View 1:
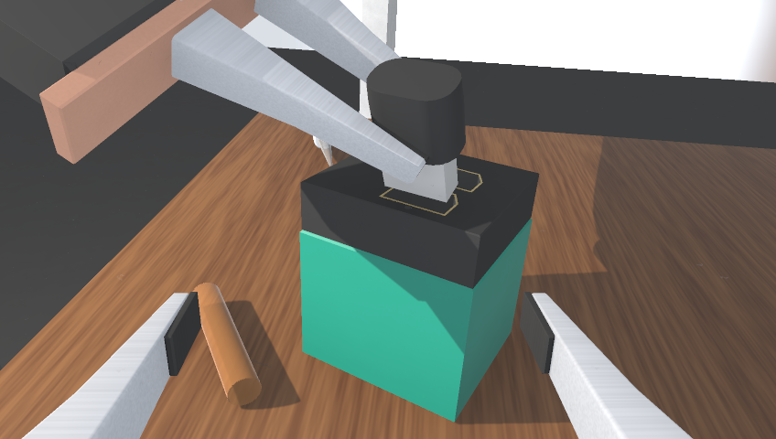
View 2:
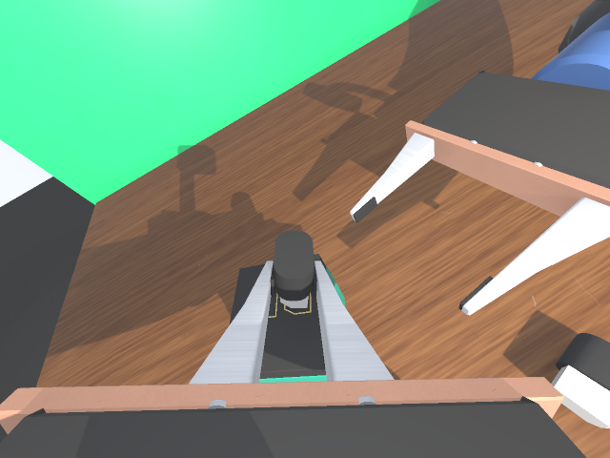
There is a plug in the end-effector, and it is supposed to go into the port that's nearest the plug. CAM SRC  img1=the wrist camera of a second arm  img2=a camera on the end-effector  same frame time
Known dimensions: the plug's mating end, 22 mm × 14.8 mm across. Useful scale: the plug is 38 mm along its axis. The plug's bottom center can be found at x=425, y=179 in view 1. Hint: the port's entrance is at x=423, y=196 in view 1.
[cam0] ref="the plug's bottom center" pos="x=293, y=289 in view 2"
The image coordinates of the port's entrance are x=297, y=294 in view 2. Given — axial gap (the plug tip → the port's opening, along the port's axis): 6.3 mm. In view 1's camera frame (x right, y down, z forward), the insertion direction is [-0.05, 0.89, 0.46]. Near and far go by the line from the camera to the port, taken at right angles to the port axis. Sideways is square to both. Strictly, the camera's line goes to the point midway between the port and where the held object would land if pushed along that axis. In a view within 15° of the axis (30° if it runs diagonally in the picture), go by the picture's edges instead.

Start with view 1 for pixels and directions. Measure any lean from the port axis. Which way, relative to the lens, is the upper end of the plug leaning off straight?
Toward the lens
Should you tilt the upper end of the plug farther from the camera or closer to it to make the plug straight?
farther
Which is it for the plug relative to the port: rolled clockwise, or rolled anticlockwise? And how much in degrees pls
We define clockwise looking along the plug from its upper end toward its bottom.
1° anticlockwise
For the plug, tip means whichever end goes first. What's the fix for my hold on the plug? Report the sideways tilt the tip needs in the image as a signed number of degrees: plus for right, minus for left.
-9°
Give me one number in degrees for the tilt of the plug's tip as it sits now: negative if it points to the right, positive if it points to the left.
-9°
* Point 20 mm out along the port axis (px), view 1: x=428, y=139
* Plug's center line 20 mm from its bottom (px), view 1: x=419, y=131
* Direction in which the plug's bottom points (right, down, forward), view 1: [0.13, 0.68, 0.72]
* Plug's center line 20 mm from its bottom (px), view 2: x=293, y=272
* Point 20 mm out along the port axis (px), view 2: x=284, y=279
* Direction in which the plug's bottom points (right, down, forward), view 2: [-0.04, 0.63, 0.77]
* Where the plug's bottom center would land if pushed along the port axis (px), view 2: x=297, y=293
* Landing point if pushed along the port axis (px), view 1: x=423, y=196
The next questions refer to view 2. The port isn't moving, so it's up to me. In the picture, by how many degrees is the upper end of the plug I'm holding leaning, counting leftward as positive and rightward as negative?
-17°
